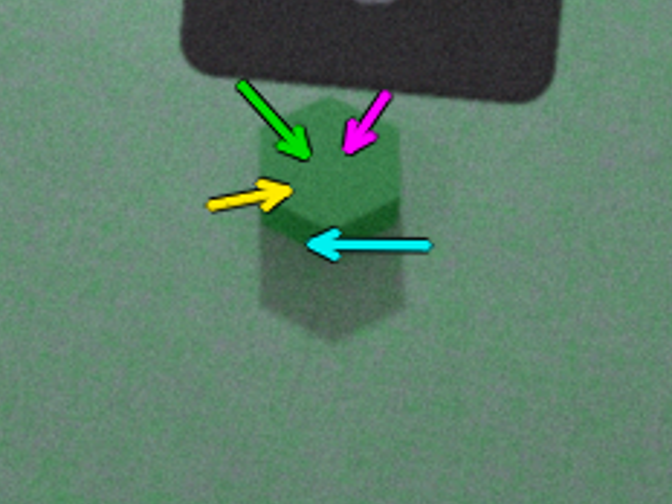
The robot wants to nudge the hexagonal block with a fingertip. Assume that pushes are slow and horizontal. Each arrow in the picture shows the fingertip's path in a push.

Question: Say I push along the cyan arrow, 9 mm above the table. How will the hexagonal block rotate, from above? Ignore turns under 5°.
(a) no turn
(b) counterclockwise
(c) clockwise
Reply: c

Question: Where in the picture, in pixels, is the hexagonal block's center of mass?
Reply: (328, 175)

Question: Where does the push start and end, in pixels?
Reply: From (427, 245) to (312, 244)
